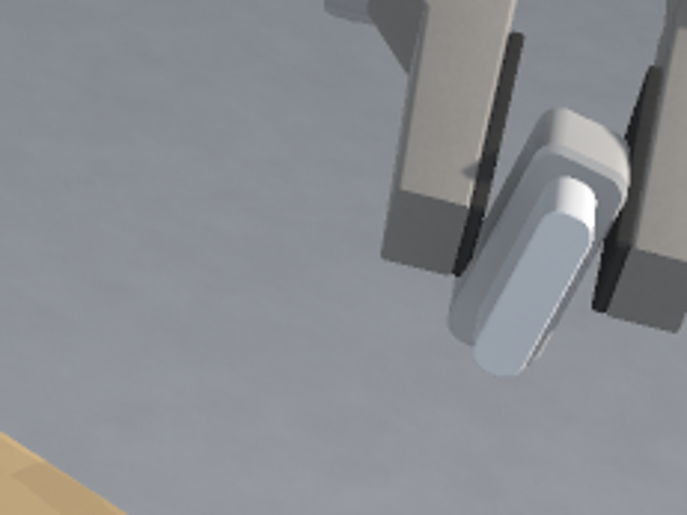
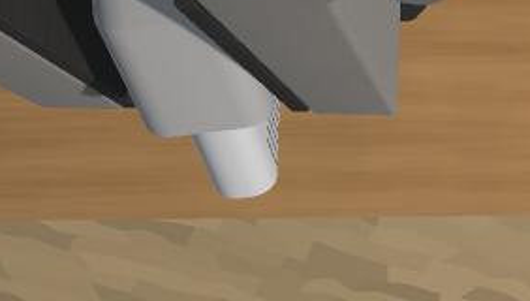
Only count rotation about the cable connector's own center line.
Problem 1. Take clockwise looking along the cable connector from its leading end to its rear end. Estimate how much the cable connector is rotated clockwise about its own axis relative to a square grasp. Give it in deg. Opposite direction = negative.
13
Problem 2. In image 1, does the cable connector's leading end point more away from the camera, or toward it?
toward
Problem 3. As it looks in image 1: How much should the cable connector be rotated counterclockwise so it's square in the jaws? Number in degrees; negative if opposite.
13
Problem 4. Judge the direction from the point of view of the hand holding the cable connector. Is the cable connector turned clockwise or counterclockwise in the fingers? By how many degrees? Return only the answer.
counterclockwise, 13 degrees
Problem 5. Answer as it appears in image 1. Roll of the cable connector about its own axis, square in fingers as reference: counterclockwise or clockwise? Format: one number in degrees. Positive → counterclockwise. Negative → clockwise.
-13
